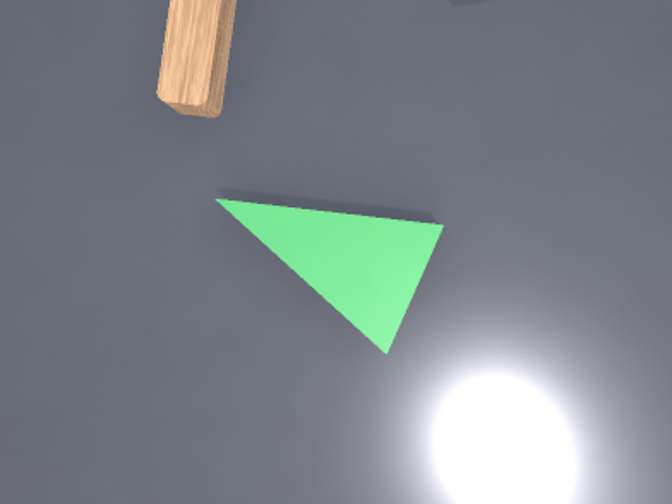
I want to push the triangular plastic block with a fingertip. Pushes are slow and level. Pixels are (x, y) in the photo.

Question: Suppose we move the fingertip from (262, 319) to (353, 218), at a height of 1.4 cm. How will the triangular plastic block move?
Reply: It slides, and turns clockwise by about 45° (seen from above).
